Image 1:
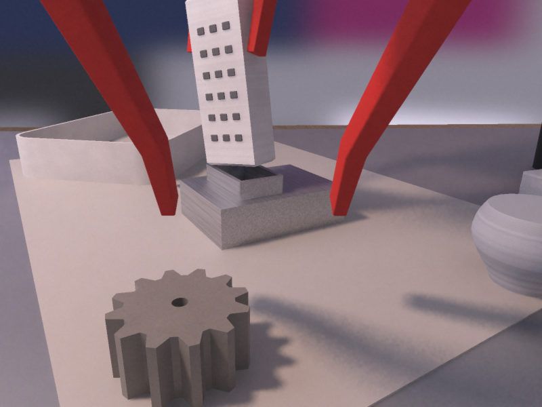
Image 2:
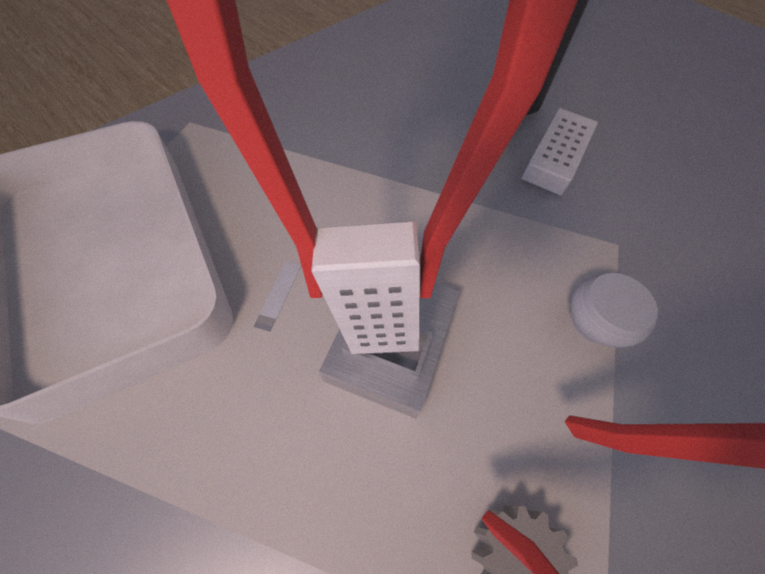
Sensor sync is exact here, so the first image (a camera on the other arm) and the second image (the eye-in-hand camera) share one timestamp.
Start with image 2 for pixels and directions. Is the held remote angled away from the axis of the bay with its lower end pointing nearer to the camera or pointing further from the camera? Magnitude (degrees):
further, 2°
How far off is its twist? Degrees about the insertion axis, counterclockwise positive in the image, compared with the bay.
+22
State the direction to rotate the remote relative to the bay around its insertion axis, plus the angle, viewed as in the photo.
clockwise, 22°
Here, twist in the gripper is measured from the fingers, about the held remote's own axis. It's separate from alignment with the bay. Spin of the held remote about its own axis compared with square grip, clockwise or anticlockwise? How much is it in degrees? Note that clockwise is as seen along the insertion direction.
0°
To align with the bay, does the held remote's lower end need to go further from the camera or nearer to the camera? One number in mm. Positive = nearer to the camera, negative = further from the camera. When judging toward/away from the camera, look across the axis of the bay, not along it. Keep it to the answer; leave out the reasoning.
0.0
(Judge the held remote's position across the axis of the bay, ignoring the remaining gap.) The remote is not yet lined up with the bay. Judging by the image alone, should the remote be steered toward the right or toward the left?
Toward the right
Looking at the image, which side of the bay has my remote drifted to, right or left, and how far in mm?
Left, 1.9 mm
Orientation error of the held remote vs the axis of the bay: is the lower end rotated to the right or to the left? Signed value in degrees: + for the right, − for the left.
7
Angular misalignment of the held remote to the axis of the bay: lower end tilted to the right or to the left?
right
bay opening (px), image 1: (242, 169)
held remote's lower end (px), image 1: (240, 162)
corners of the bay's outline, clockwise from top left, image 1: (210, 163), (244, 159), (278, 175), (241, 180)
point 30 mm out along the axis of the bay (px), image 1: (242, 120)
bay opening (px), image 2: (387, 340)
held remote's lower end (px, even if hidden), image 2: (384, 337)
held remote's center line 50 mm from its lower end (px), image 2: (376, 299)
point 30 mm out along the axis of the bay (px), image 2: (390, 319)
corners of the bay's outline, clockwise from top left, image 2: (362, 311), (427, 335), (415, 371), (346, 345)
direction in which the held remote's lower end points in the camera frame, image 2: [0.08, 0.48, 0.87]
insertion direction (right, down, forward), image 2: [-0.04, 0.49, 0.87]
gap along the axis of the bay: 3.7 mm
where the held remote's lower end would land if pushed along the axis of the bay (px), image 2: (384, 339)
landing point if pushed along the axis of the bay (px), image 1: (241, 168)
